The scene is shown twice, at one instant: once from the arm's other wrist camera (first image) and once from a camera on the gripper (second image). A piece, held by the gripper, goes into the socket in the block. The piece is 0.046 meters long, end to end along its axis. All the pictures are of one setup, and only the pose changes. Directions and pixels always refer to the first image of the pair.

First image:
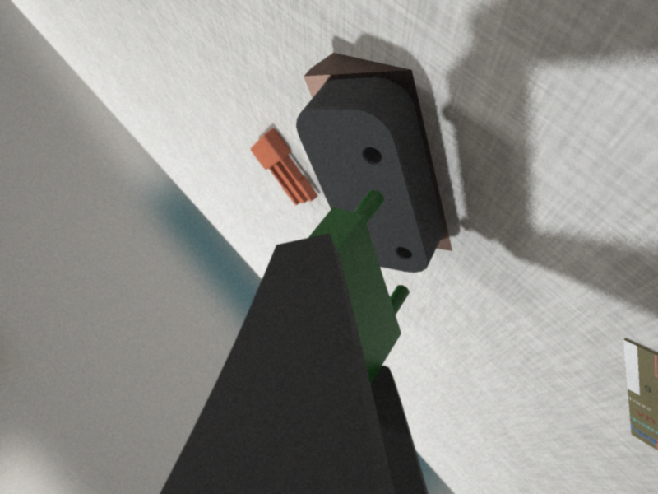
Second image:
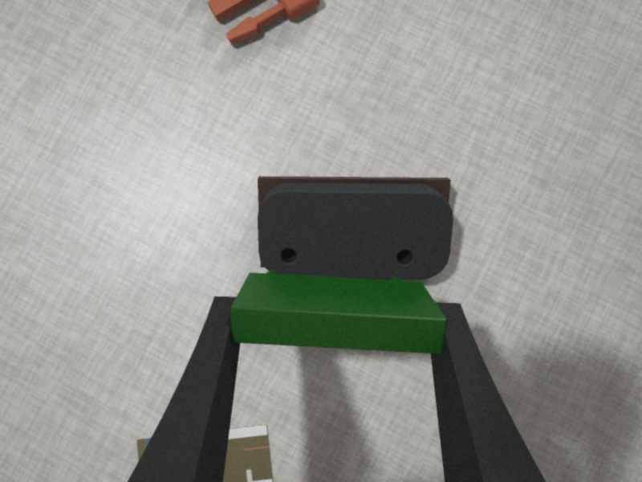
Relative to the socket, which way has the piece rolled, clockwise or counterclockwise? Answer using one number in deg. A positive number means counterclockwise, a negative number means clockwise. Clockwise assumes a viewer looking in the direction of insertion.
-3
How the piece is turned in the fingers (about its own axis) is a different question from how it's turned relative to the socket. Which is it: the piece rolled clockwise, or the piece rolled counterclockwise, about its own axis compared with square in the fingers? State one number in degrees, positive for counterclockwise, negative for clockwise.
-2
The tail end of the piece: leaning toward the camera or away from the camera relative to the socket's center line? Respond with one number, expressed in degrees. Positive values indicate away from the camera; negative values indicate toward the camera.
3
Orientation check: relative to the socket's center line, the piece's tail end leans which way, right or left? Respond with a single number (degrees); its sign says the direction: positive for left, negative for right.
5

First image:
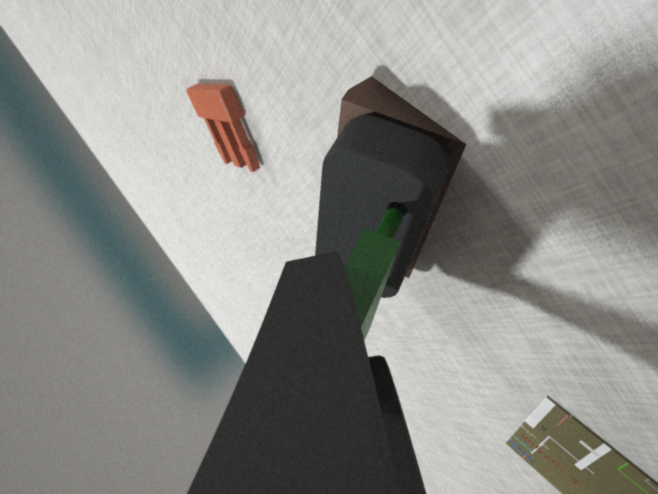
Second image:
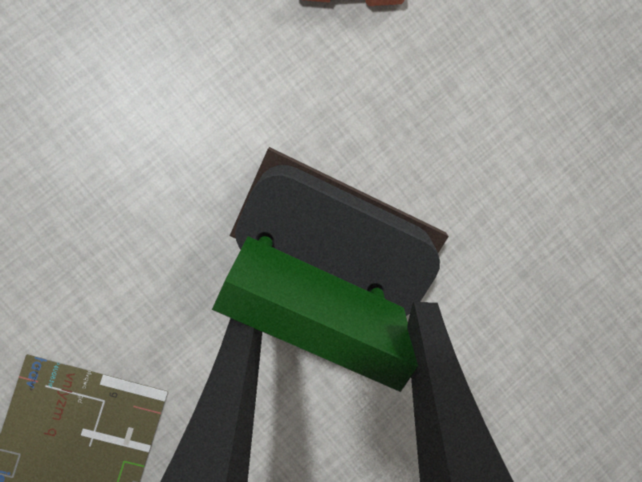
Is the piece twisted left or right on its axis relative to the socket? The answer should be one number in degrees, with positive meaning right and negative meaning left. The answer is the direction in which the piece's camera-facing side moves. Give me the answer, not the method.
0
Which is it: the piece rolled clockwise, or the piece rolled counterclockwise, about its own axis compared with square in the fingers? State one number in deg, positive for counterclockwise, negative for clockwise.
-25
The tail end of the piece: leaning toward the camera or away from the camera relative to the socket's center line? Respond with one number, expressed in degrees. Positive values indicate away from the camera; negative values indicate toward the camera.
0
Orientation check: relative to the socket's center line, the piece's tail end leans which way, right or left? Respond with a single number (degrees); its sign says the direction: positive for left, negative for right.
0

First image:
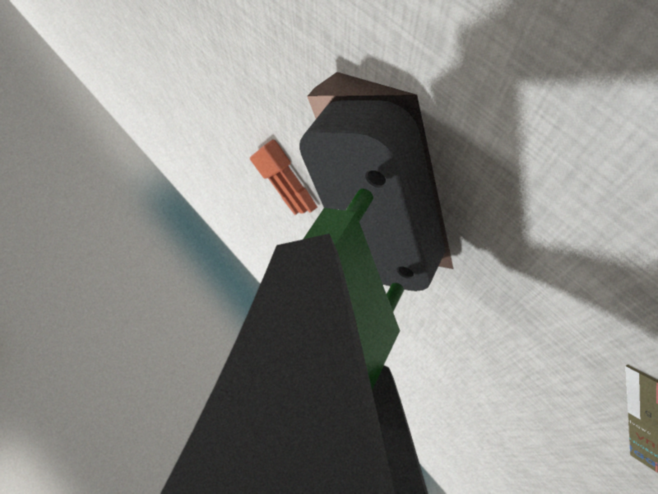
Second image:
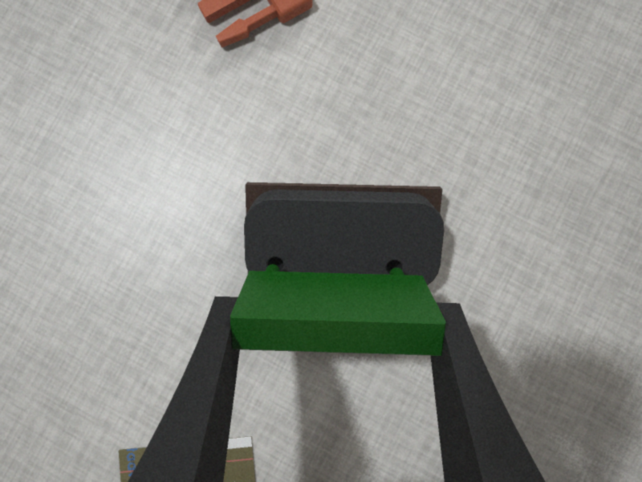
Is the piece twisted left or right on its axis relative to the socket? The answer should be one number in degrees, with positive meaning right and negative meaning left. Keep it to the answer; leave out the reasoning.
0
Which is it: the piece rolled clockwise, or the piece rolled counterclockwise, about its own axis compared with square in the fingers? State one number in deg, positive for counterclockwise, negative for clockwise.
0
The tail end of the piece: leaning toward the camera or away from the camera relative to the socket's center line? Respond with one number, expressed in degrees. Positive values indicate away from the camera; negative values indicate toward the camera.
0
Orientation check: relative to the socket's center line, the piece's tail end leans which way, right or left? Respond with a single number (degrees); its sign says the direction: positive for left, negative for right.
0

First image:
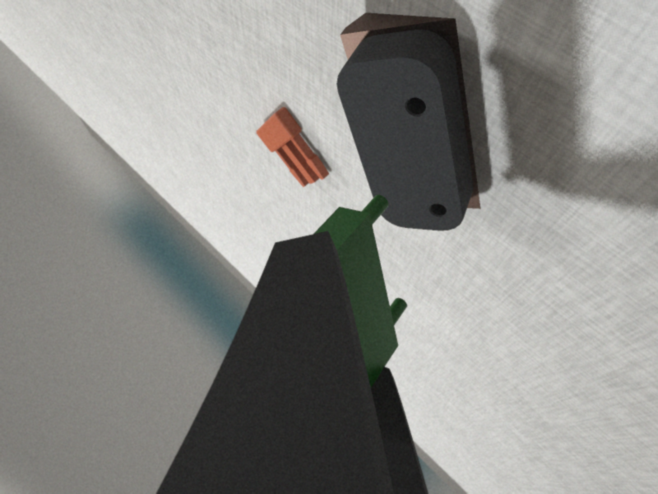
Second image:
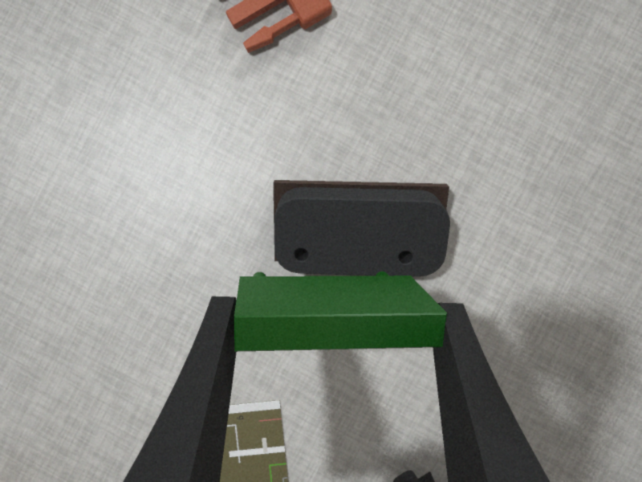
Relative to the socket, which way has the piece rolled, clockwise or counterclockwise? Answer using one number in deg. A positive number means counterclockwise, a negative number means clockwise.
-1
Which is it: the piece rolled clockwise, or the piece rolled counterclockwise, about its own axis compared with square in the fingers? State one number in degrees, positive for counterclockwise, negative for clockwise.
-1
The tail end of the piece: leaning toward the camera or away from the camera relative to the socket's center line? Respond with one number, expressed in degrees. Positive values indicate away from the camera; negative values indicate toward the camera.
-3
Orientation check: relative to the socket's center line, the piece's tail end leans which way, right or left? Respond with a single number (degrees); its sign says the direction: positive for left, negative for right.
12

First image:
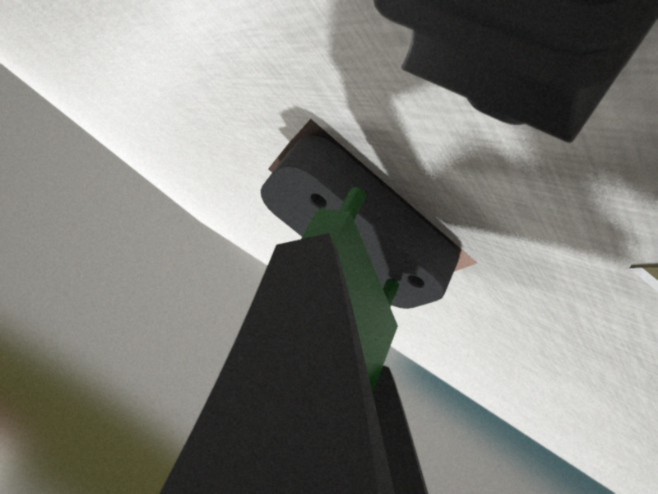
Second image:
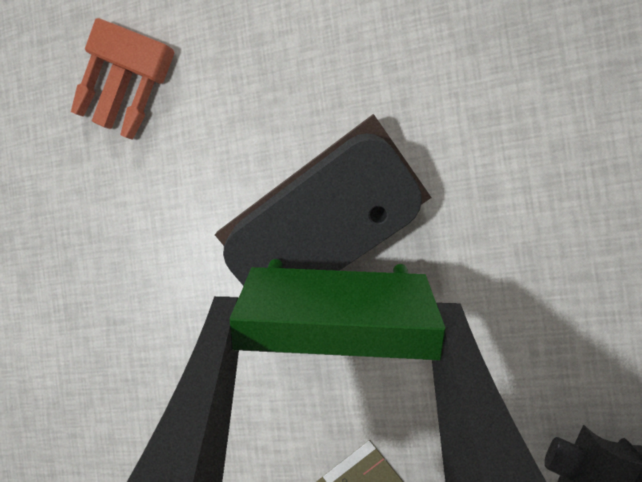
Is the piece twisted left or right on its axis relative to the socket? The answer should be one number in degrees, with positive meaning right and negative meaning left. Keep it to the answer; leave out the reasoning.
38
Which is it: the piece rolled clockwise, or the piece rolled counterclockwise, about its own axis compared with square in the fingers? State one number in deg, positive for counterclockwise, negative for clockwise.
0
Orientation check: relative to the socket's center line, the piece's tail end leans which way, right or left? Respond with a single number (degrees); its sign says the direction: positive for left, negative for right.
-3
